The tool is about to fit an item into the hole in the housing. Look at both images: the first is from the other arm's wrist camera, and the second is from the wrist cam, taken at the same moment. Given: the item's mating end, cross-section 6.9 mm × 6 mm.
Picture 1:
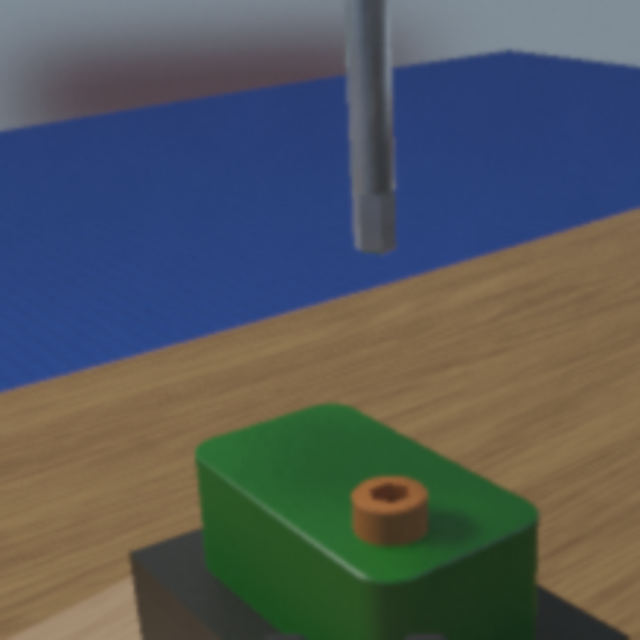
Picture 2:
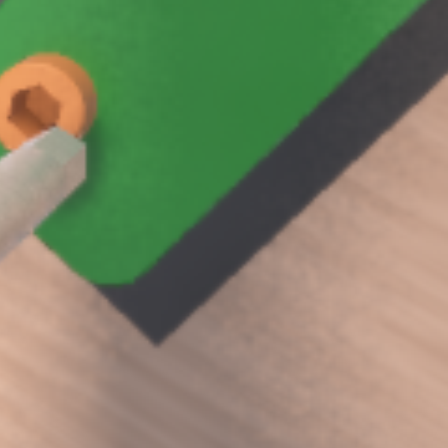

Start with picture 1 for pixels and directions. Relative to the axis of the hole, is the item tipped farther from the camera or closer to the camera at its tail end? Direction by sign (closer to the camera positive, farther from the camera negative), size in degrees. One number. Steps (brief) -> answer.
If it were straight, the item would be seen about 73° from end-on
It's seen about 73° from end-on
Its tail end leans 73 - 73 = 0°
Answer: 0
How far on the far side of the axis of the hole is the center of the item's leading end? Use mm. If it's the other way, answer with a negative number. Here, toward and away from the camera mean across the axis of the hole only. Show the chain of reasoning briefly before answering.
Picture 1: leading end at (375, 248), hole at (390, 493)
Picture 2: leading end at (57, 158), hole at (34, 112)
Let g be the gap along the axis, d the offset away from picture 1's camera, and s the offset to the right in picture 1
s ≈ -1.0 mm
In picture 1 it looks 39.3 mm out along the axis: 0.88 g + 0.48 d = 39.3
In picture 2 it looks 1.0 mm out along the axis: 0.34 g - 0.84 d + 0.42 s = 1.0
Solving: g = 37.3 mm, d = 13.4 mm
Answer: 13.4
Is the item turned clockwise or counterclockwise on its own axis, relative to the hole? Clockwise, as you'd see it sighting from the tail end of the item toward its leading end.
counterclockwise
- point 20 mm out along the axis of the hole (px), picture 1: (386, 380)
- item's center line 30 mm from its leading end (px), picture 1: (368, 65)
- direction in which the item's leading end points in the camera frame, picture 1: [0.04, 0.97, 0.22]
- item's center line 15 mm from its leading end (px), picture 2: (15, 195)
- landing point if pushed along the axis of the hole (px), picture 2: (141, 85)
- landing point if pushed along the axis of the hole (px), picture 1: (382, 455)
